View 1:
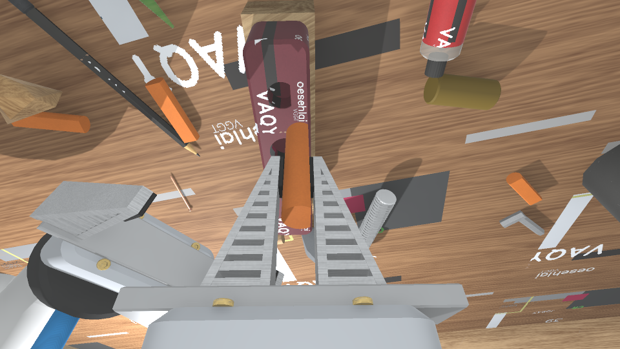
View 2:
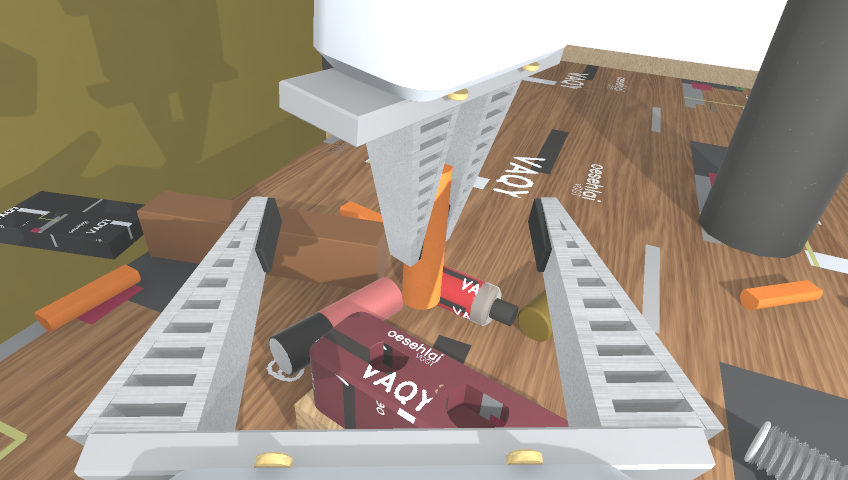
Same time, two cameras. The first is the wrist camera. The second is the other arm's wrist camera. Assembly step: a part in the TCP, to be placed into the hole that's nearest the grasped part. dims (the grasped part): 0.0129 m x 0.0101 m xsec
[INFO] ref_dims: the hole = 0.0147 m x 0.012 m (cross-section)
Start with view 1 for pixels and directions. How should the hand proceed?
Twist the part 2 degrees counterclockwise, as seen from its back end. Shift the part 10.0 mm left and 5.3 mm toward the camera. Then slide it straight in.
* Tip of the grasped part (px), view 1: x=299, y=134
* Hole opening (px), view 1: x=281, y=95
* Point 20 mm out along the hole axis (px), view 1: x=279, y=117
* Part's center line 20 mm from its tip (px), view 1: x=299, y=162
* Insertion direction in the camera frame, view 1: [-0.02, -0.71, 0.71]
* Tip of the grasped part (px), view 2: x=421, y=296
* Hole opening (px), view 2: x=388, y=356
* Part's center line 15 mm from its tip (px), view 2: x=423, y=261
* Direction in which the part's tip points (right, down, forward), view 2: [-0.06, 0.83, 0.55]
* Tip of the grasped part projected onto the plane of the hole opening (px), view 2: x=417, y=349
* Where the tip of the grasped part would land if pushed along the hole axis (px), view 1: x=300, y=106
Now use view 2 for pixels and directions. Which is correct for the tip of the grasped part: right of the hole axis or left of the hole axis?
Right
